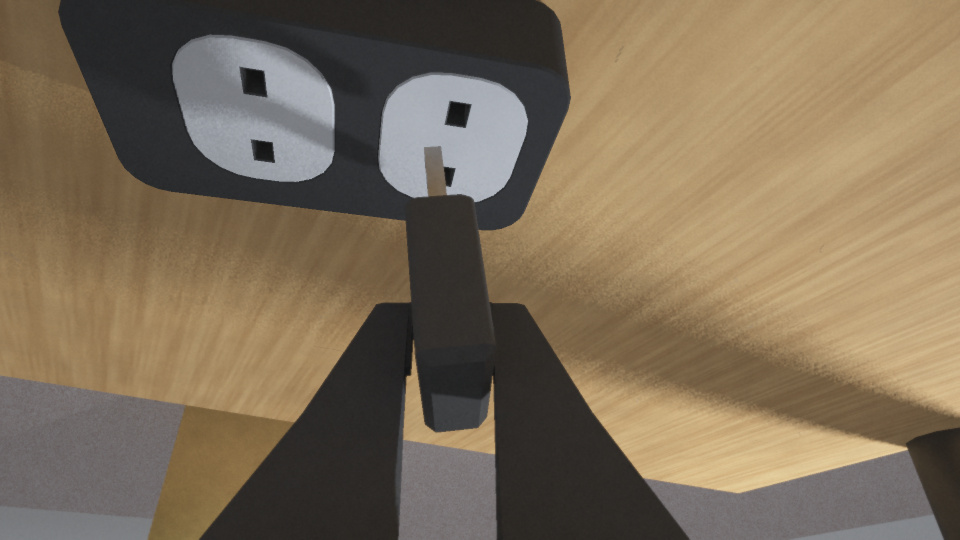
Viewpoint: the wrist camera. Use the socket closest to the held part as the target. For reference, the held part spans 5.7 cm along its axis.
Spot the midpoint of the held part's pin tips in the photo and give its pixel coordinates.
(434, 185)
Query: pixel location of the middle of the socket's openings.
(450, 147)
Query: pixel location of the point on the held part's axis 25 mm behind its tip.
(443, 268)
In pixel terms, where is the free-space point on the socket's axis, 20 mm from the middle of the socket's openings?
(448, 208)
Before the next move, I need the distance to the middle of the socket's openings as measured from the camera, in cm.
15.3 cm
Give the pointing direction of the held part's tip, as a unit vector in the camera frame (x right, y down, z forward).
[-0.12, -0.84, 0.53]
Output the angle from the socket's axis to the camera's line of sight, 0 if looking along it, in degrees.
45°
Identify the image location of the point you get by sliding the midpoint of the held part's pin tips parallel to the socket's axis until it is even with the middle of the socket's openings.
(435, 158)
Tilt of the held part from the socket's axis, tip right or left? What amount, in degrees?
left, 7°
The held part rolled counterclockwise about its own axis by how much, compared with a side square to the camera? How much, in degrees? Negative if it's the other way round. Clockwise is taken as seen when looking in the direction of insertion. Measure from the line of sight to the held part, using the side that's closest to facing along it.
-2
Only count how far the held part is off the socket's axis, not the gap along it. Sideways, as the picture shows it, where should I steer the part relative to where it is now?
Further right
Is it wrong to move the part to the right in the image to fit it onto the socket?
No
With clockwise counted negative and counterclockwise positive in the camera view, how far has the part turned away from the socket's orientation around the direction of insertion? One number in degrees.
+10°
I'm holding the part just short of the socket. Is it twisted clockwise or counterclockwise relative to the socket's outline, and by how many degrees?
Counterclockwise, 10 degrees.
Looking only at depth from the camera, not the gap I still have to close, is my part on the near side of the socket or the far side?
It's on the far side.
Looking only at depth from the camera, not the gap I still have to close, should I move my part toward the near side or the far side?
Toward the near side.
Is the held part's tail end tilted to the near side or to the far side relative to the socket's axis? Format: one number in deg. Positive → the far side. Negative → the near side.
1
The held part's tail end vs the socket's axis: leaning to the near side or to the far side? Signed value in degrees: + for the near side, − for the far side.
-1
